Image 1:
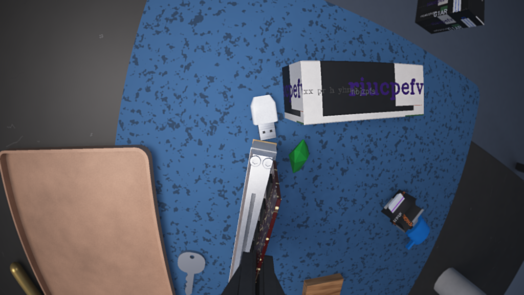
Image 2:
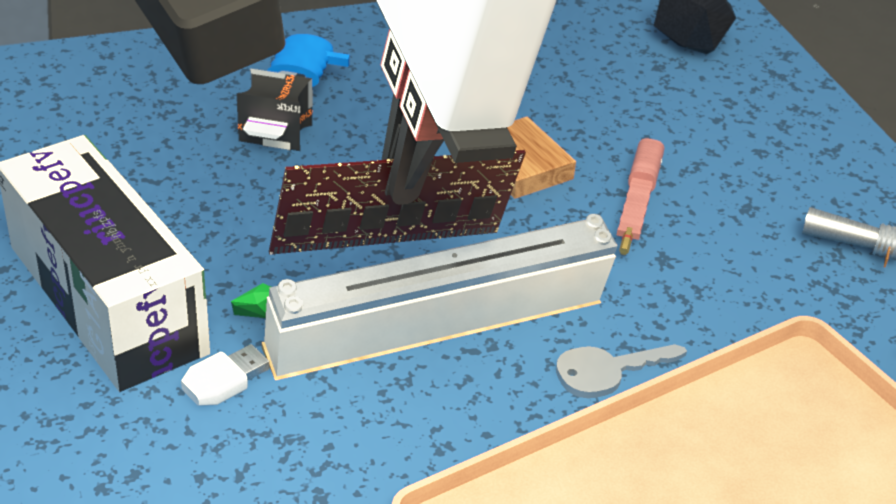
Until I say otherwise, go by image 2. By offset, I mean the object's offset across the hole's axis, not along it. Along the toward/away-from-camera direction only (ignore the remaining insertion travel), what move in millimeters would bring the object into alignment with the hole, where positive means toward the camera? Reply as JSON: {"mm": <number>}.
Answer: {"mm": -9}

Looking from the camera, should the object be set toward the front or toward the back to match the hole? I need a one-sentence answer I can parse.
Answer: It should be set toward the back.

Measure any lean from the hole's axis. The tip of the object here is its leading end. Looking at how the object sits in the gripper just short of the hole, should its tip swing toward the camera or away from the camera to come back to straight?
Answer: Its tip should swing 6° away from the camera.

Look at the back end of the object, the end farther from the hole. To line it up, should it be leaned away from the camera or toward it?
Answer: Toward it

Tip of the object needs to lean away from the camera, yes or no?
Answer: Yes

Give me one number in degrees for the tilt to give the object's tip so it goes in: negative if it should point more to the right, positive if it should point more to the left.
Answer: -4°

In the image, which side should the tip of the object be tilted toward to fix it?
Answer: Right

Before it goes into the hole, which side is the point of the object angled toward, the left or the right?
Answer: It's angled toward the left.

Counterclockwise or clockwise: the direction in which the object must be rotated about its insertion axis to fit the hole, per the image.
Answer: counterclockwise

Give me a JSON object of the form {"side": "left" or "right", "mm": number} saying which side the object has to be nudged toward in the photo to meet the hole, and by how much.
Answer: {"side": "right", "mm": 28}
